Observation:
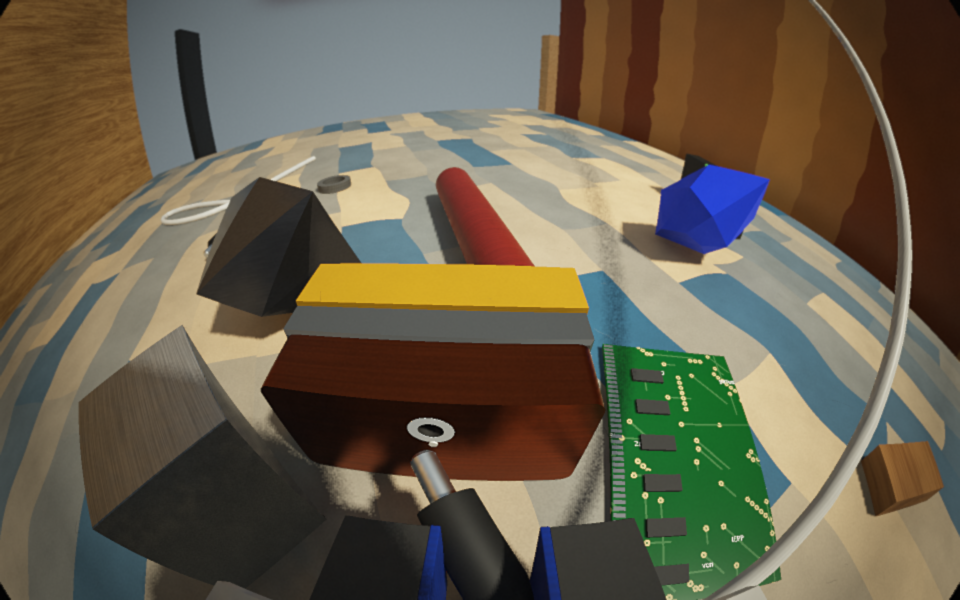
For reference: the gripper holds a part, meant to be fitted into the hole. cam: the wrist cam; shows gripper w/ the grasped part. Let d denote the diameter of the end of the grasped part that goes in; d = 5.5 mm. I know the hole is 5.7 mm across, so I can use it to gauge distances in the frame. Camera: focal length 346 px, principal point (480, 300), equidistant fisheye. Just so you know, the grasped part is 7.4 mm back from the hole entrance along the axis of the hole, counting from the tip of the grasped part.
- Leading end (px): (421, 455)
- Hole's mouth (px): (430, 430)
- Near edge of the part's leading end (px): (421, 451)
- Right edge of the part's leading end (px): (430, 452)
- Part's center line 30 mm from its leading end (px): (497, 590)
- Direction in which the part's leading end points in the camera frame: [-0.48, -0.62, 0.62]
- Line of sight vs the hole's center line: 60°
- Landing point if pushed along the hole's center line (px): (425, 424)
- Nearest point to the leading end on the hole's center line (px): (426, 461)
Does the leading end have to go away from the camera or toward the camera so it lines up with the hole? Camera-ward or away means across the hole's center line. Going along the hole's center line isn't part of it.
Away
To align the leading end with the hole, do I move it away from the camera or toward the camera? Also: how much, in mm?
Away, 3 mm
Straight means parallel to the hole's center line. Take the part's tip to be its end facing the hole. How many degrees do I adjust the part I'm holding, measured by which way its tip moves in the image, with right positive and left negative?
31°
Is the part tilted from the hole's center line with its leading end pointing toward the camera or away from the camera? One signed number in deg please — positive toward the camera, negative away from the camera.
1
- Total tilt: 31°
